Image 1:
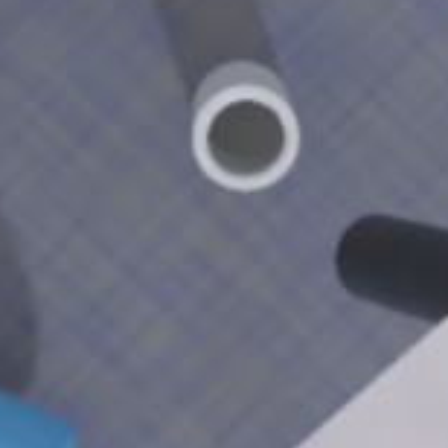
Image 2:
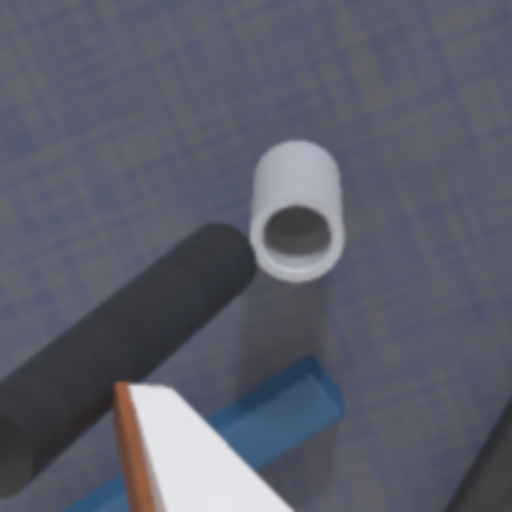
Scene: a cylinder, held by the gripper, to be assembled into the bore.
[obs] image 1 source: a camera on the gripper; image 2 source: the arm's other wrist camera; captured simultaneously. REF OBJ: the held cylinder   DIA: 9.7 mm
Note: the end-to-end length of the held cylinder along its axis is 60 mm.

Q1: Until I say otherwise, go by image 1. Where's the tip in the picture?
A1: (375, 257)
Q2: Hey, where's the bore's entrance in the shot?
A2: (246, 138)
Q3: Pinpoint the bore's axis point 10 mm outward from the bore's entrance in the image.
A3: (248, 151)
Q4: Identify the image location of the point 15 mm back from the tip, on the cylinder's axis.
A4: (435, 274)
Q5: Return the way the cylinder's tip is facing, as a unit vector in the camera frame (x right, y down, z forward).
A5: [-0.46, 0.00, 0.89]
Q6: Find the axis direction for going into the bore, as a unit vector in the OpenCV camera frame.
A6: [-0.15, -0.10, 0.98]
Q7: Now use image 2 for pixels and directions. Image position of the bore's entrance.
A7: (296, 238)
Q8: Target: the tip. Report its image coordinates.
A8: (220, 259)
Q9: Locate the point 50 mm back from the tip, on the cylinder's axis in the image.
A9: (35, 413)
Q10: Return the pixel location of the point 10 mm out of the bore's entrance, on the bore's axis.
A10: (296, 264)
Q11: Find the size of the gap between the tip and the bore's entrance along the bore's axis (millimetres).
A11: 37.5 mm
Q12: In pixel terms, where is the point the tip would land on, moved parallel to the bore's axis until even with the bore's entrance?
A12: (230, 162)
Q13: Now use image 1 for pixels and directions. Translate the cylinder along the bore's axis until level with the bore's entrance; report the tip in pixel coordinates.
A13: (349, 191)
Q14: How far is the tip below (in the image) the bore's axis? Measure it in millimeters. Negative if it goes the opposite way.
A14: 7.3
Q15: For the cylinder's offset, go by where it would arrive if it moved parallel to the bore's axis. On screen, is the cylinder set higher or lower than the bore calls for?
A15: lower
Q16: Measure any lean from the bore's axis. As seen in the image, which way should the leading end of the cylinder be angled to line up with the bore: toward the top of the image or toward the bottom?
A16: top
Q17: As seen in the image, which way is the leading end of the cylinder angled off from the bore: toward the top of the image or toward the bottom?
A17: bottom
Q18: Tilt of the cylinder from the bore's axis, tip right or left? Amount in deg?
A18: left, 19 degrees
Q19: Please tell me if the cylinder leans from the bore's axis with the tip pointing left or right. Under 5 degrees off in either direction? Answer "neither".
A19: left
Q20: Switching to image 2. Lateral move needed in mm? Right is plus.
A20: 9.9 mm
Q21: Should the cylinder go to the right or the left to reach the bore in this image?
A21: The right
